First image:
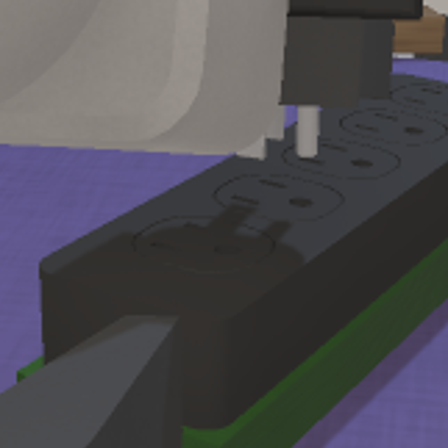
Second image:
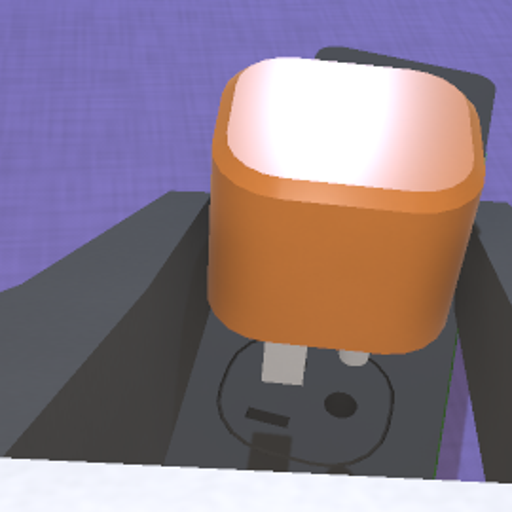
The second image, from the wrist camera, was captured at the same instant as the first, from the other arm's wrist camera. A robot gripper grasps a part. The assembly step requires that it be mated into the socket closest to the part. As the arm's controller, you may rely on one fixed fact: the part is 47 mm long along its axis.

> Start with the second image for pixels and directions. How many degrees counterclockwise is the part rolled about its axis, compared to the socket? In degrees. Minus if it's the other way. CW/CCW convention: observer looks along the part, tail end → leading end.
10
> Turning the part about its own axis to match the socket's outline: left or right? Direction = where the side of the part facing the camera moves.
Left
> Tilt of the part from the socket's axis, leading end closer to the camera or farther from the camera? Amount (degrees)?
Farther, 3°
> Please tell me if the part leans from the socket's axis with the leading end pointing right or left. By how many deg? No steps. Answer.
0°
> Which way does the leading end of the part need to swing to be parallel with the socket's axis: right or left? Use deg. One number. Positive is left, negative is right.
0
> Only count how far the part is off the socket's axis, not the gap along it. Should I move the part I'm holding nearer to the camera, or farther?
I should move it farther.
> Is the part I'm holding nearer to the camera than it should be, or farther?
It's nearer than it should be.
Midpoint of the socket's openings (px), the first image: (278, 196)
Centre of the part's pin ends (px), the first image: (282, 150)
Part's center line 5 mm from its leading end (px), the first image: (282, 130)
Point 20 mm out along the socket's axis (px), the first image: (283, 115)
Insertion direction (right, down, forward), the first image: [-0.05, 0.87, 0.48]
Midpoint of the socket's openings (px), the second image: (306, 396)
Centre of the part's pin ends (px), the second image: (316, 352)
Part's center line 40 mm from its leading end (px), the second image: (345, 159)
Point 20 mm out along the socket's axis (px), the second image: (319, 312)
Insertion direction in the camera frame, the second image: [-0.09, 0.76, 0.64]
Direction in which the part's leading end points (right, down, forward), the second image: [-0.07, 0.73, 0.67]
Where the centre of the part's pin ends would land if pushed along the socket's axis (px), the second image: (309, 400)
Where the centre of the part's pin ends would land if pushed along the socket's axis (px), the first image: (279, 198)
